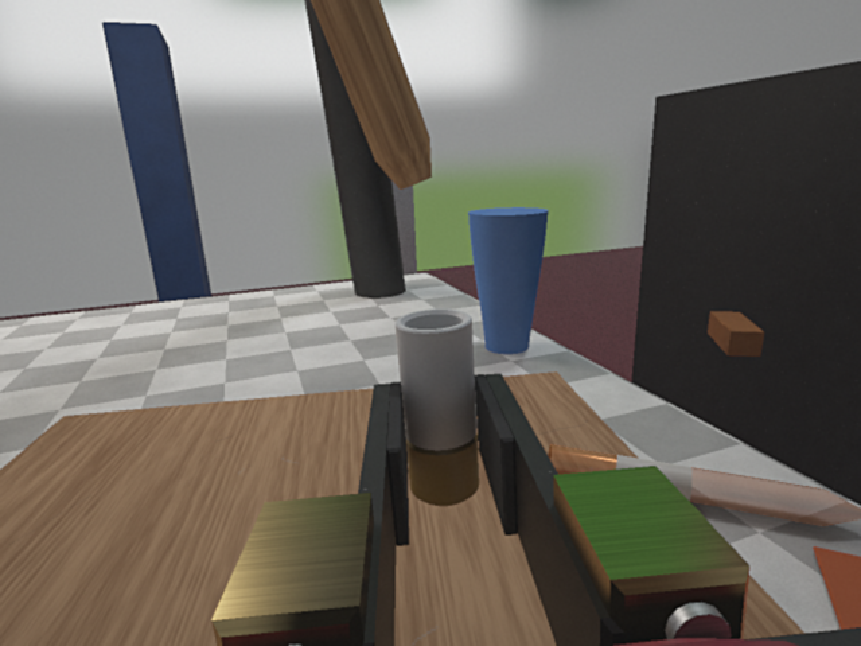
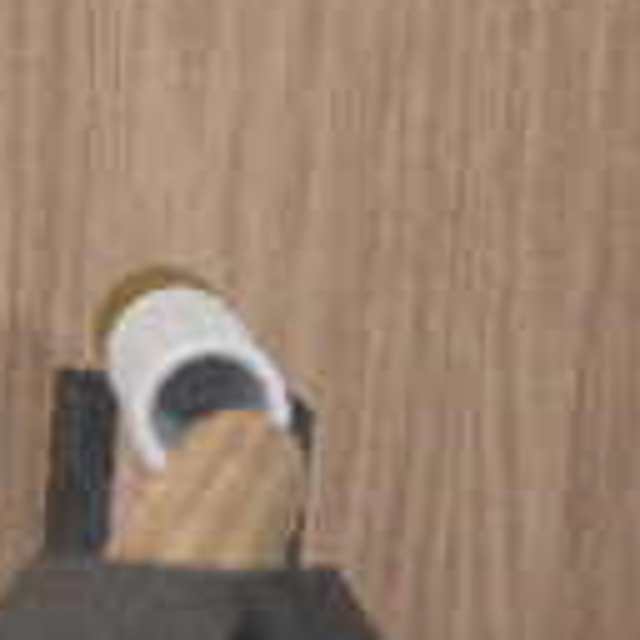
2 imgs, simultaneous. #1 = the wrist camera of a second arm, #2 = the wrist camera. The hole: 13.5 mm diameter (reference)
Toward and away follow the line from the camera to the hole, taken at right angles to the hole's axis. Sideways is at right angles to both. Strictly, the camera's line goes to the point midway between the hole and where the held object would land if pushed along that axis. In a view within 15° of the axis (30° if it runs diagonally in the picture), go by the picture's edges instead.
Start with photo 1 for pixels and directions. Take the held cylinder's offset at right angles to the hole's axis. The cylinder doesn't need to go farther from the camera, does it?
No, it doesn't.
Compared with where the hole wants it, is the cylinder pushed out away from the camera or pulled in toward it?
Pushed out
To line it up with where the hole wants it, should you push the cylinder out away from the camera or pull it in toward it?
Pull in
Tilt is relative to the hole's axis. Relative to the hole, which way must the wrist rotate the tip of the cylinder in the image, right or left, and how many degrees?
Left, 17 degrees
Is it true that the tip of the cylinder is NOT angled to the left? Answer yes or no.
yes
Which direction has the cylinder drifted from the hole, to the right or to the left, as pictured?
It has drifted to the left.
